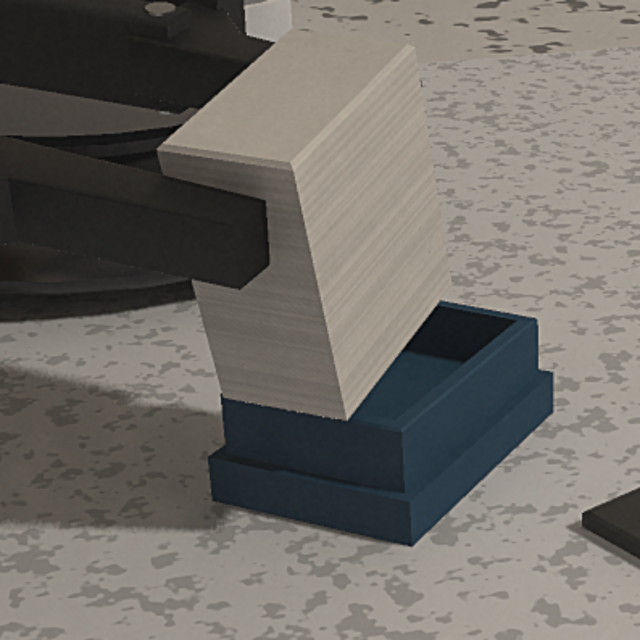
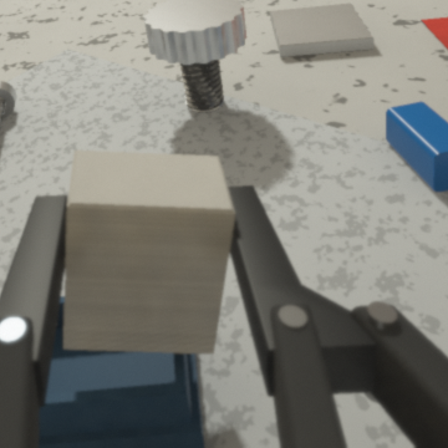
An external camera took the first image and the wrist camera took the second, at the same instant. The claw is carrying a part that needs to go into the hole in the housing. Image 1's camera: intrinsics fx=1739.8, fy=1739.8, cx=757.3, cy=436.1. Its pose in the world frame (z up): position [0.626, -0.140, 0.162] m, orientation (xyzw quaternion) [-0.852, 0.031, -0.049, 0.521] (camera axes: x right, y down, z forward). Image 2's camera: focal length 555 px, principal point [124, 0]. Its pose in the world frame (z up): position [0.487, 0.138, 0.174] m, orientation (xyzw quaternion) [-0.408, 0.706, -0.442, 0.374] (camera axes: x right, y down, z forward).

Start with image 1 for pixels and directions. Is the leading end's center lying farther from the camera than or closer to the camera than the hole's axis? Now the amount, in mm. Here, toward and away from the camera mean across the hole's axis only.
11 mm closer
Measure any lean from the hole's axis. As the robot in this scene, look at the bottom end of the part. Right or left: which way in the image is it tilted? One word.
right
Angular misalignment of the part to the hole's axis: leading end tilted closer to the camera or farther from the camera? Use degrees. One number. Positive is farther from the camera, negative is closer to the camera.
+11
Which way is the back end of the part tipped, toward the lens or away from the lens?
Toward the lens
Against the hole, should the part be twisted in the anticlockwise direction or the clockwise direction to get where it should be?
clockwise
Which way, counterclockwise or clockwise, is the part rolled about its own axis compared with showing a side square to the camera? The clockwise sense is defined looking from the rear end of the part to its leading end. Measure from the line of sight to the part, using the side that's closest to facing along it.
clockwise
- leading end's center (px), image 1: [343, 342]
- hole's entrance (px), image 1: [387, 352]
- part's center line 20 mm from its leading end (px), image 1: [320, 233]
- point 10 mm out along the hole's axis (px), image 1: [385, 295]
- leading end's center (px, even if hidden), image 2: [137, 316]
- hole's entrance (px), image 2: [93, 340]
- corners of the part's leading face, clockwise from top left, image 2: [72, 283], [199, 288], [210, 353], [66, 348]
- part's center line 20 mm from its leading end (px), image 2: [142, 256]
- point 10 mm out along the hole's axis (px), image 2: [85, 312]
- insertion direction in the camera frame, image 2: [0.17, 0.93, 0.33]
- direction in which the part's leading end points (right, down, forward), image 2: [-0.06, 0.94, 0.34]
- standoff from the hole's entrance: 7 mm
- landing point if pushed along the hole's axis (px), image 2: [141, 336]
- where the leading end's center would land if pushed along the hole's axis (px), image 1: [345, 383]
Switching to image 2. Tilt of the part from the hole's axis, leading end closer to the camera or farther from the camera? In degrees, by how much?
3 degrees farther
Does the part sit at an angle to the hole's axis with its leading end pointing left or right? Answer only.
left
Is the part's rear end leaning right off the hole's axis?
yes
